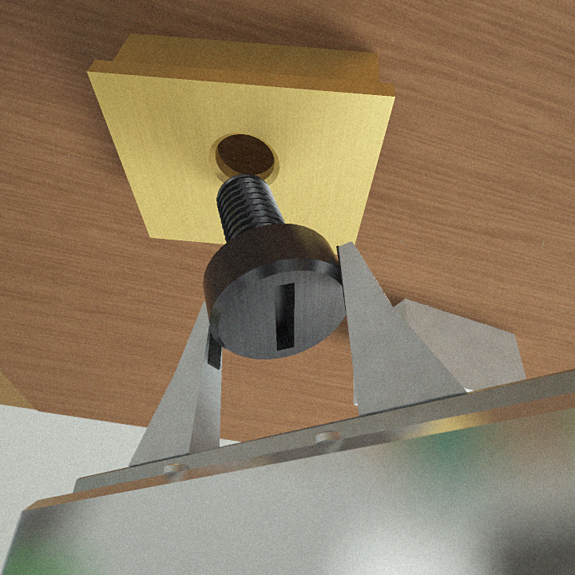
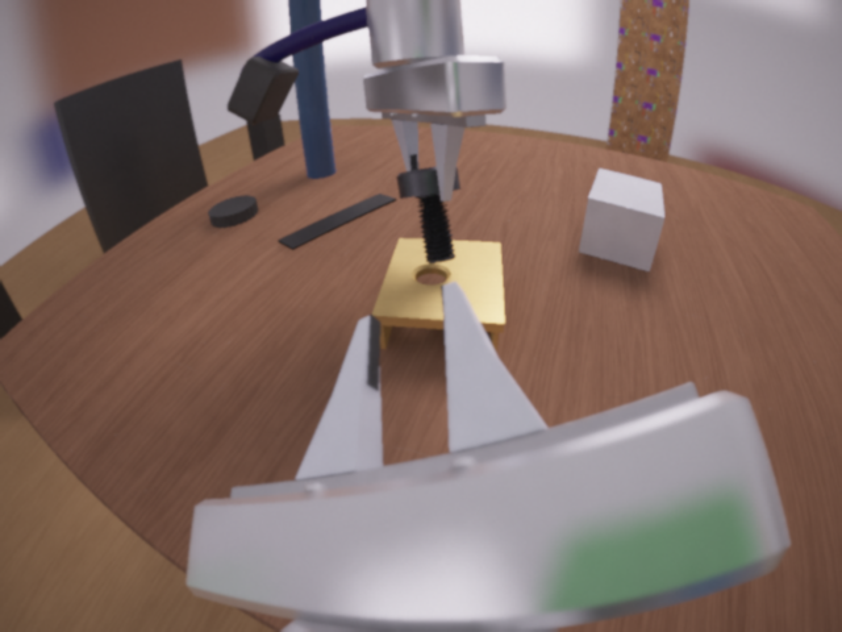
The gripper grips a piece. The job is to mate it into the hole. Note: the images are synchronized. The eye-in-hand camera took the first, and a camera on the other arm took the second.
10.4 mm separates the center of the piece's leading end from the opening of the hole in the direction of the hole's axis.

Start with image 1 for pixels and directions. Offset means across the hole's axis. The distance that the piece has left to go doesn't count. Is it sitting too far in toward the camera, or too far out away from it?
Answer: Too far out away from it

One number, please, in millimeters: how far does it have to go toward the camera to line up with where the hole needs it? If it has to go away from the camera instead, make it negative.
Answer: +5.7 mm

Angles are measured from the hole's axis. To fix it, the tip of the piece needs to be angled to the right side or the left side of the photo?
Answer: It needs to be angled to the right side.

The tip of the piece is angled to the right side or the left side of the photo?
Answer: It is angled to the left side.

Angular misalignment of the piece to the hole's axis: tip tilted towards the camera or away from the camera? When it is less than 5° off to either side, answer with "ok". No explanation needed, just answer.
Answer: away

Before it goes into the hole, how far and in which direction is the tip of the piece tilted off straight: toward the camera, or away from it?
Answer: 15° away from the camera
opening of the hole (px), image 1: x=244, y=164
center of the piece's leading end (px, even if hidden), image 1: x=243, y=197
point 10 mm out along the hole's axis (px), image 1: x=239, y=183
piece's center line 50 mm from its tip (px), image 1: x=277, y=298
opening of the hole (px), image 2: x=431, y=273
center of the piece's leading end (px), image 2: x=440, y=259
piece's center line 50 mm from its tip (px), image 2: x=428, y=181
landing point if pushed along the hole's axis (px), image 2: x=440, y=273
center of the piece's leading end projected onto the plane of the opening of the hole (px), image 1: x=247, y=177

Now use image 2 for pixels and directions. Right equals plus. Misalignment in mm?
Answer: 6.2 mm

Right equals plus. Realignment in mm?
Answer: -6.2 mm
